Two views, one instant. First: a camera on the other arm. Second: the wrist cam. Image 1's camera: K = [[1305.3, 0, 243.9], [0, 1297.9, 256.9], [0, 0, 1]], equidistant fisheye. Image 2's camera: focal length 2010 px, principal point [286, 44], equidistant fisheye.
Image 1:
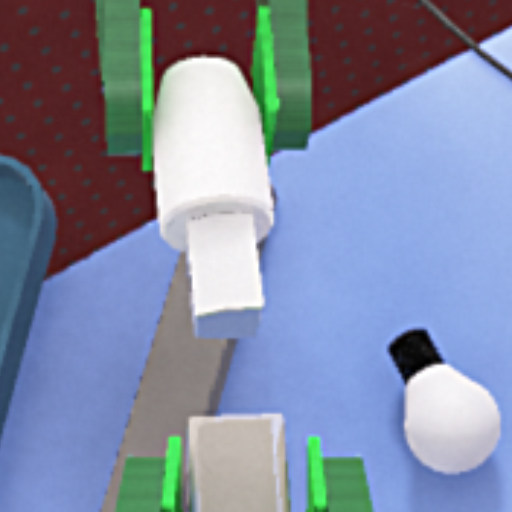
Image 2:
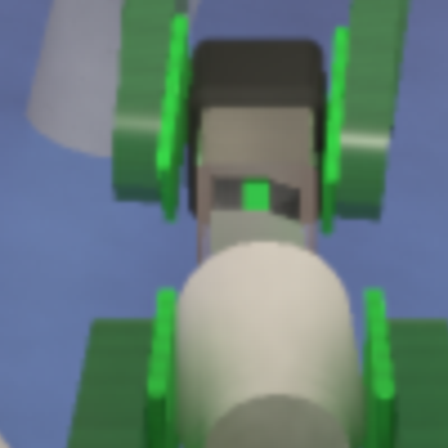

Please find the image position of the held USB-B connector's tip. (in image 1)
[228, 325]
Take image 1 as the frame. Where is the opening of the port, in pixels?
[233, 432]
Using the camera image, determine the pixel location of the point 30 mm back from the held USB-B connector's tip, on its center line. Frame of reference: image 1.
[202, 98]
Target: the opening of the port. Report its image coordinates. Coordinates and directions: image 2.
[256, 221]
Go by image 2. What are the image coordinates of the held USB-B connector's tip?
[255, 255]
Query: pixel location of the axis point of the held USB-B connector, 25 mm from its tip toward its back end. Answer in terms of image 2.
[271, 408]
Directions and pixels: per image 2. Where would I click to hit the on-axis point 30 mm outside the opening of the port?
[254, 390]
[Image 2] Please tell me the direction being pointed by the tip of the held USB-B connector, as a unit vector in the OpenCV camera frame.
[-0.06, -0.32, 0.94]
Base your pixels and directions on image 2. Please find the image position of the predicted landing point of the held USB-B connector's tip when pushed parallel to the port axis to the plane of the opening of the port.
[256, 197]
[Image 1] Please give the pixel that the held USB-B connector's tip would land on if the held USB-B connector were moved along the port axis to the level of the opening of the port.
[234, 425]
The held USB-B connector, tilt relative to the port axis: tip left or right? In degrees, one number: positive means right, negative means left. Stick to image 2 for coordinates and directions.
-2.7
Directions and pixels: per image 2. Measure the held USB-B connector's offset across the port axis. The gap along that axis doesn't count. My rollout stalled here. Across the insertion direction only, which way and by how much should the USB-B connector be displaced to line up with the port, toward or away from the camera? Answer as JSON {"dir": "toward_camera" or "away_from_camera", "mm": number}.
{"dir": "away_from_camera", "mm": 2.2}
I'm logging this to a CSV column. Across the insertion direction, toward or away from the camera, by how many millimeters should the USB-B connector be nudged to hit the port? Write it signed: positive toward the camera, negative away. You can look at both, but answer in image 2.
-2.2
